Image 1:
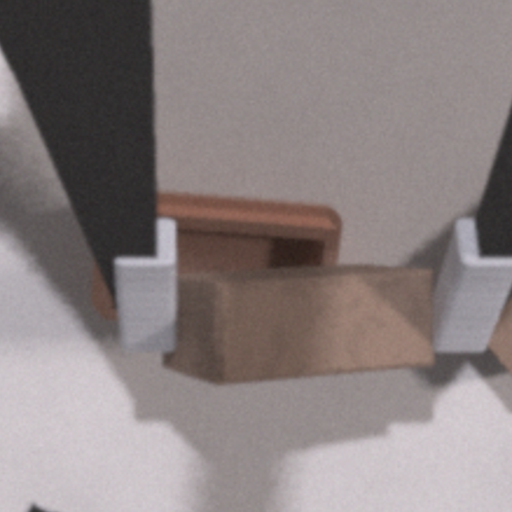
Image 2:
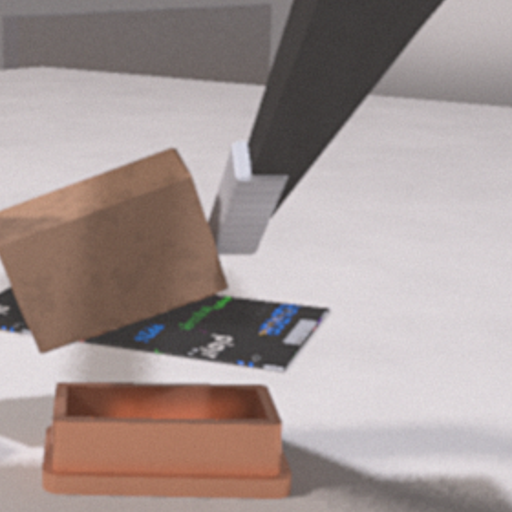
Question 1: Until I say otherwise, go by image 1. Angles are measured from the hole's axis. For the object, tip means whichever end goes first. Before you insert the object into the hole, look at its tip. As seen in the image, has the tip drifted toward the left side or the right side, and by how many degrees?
The left side, 19.7 degrees
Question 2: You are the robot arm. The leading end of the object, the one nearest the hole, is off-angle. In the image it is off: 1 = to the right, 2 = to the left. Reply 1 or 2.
2
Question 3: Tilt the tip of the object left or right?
Right
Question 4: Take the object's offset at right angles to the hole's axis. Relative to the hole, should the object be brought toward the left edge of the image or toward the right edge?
It should be brought toward the left edge.
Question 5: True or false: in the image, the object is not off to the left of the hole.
True
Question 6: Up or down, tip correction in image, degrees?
Up 9.7°
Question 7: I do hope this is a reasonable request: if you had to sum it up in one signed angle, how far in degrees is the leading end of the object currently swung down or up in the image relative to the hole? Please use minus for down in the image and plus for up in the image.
-9.7°
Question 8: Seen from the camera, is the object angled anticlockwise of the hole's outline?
Yes
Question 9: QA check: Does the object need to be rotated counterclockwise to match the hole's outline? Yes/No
No
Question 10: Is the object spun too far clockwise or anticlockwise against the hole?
anticlockwise
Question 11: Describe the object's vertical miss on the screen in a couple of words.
Too far down
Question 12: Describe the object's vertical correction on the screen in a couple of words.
Move it up
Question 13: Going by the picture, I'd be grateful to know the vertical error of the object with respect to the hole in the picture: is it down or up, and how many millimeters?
Down, 2 mm
